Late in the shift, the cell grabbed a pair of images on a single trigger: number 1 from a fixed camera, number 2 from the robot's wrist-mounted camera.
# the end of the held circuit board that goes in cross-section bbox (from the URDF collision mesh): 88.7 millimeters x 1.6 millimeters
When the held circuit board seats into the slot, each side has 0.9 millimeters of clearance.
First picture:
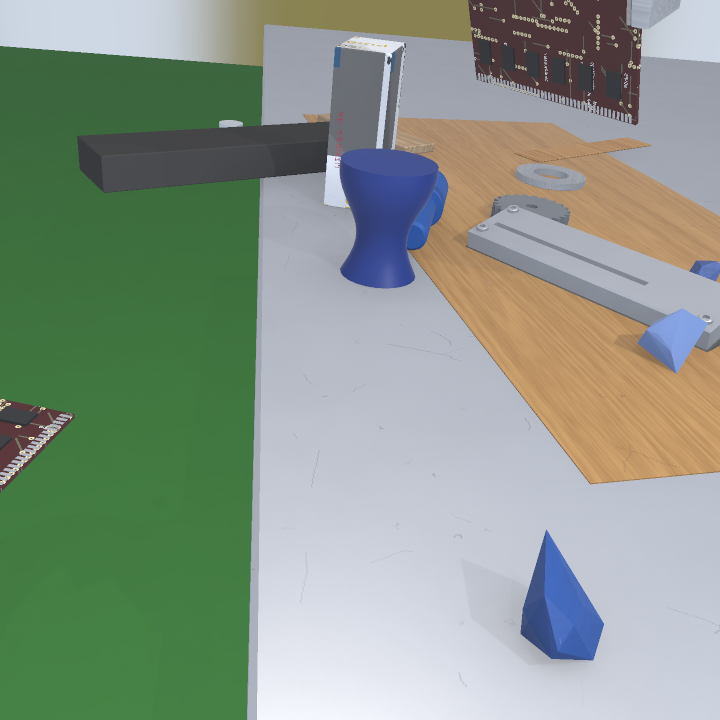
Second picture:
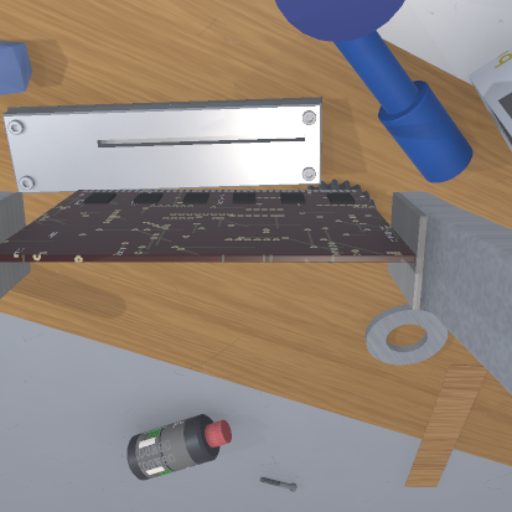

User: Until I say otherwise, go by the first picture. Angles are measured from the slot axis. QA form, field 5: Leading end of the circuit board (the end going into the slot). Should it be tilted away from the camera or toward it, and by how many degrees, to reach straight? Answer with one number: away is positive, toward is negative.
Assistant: -6°
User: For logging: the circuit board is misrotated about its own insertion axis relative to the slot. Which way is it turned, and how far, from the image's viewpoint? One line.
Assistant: clockwise 2 degrees
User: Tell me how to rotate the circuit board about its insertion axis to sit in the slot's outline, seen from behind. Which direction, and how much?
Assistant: Counterclockwise, 2 degrees
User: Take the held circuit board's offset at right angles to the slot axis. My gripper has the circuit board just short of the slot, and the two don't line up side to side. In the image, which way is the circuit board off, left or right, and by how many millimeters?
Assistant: Left, 11.2 mm
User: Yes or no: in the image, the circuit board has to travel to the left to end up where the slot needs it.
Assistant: No
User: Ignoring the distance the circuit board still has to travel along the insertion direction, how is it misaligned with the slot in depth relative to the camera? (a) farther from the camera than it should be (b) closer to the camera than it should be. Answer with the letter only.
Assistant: a
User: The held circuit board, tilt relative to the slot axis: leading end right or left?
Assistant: right
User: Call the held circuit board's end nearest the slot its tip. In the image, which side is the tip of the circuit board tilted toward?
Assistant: Right
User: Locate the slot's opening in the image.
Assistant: x=565, y=251
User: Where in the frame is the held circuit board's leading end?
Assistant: x=551, y=100
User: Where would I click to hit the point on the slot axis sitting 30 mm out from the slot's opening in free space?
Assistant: x=570, y=196
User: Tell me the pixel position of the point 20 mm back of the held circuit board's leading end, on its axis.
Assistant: x=549, y=57
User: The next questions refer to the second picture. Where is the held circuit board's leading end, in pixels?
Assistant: x=219, y=191
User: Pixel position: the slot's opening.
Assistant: x=201, y=140
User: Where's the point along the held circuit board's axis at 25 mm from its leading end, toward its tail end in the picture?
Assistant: x=213, y=209
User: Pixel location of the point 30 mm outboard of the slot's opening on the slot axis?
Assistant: x=195, y=160
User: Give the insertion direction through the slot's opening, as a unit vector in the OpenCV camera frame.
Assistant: [0.00, -0.41, 0.91]
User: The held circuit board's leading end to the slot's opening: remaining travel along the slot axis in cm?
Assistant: 7.50 cm
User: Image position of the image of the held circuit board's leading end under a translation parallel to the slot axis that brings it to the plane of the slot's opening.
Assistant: x=228, y=133
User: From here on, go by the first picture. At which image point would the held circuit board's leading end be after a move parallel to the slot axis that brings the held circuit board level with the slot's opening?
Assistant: x=543, y=246
